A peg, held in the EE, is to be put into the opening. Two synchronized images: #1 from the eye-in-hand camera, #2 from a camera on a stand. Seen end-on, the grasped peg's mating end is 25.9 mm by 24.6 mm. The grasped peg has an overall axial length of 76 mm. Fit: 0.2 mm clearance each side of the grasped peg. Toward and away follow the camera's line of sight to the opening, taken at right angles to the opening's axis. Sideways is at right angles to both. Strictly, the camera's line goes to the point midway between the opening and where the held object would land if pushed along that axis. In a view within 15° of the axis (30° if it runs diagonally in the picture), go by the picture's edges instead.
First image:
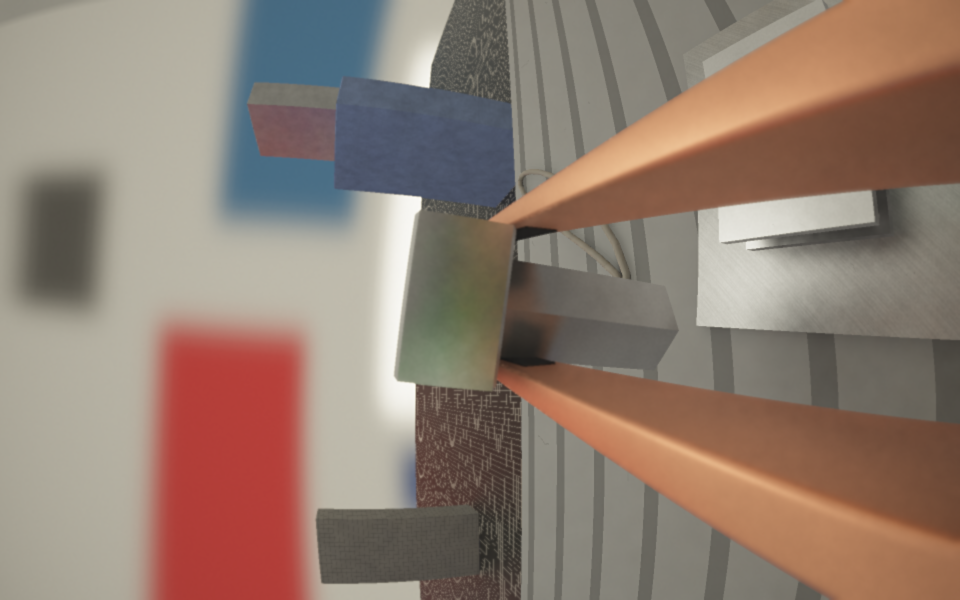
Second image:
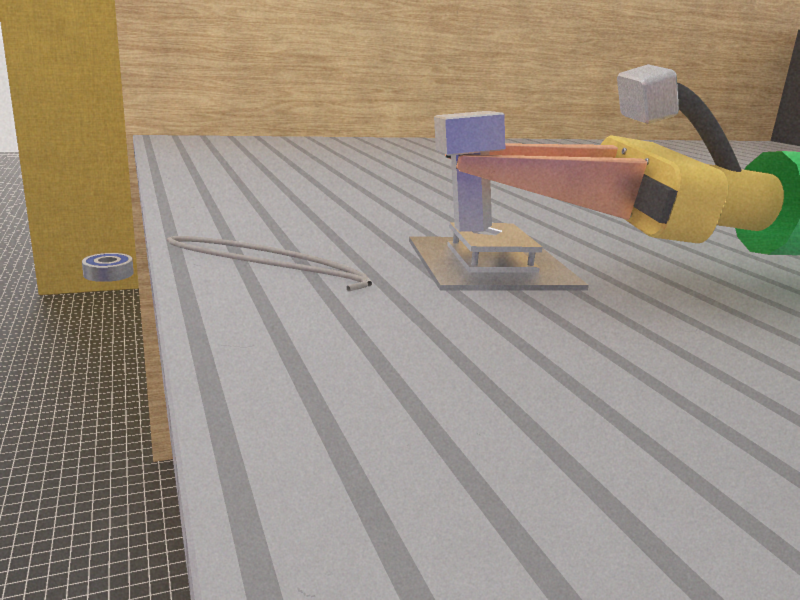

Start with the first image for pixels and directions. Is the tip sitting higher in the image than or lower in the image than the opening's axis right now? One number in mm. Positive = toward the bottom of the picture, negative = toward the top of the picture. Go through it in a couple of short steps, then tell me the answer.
Tip at [652, 327], opening at [762, 98]
Gap along the axis ≈ 21.7 mm
Pushed straight in, it lands at [697, 328]
Its miss has a component of 246.5 px toward the bottom of the picture
Scale that way ≈ 3.06 px/mm
Offset = 246.5 / 3.06 = 80.6 mm
Answer: 80.6
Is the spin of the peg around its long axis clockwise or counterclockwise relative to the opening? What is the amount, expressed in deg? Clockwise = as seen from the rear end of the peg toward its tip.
Clockwise, 2 degrees
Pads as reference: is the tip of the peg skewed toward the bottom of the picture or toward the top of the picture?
Down
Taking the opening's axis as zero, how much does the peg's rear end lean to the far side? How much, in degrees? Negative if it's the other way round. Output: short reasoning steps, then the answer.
If it were straight, the peg would be seen about 48° from end-on
It's seen about 55° from end-on
Its rear end leans 55 - 48 = 7° to the far side, so its tip points to the near side
Answer: 7
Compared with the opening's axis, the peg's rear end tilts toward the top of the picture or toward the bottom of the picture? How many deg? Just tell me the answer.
Up, 1 degree
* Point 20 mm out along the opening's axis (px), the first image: [723, 73]
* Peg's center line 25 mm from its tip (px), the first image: [582, 318]
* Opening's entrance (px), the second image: [485, 230]
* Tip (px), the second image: [472, 227]
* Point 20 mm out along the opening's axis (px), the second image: [487, 206]
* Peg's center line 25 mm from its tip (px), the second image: [471, 191]
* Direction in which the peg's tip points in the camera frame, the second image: [0.08, 0.95, 0.31]
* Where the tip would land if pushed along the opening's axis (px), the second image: [469, 257]
